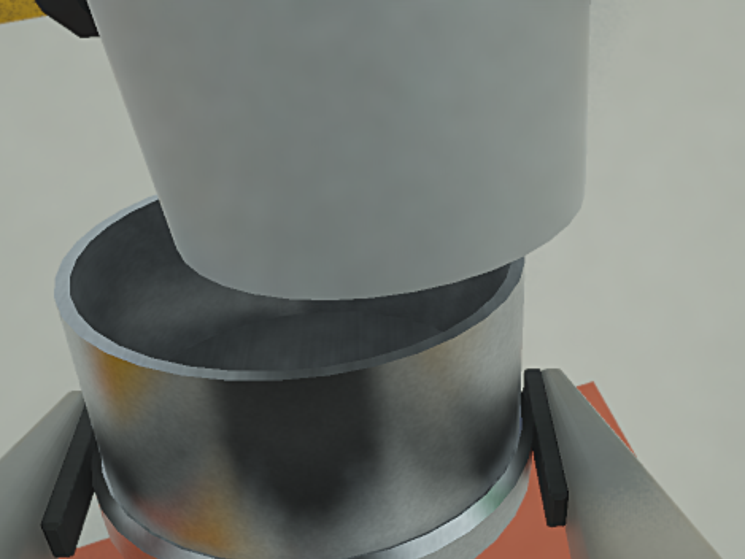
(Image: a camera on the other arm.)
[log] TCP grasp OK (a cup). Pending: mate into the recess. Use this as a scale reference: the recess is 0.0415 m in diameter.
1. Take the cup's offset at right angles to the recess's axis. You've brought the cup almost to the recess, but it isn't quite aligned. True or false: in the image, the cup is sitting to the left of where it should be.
False
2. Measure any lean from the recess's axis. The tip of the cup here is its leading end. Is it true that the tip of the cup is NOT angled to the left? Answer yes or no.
yes
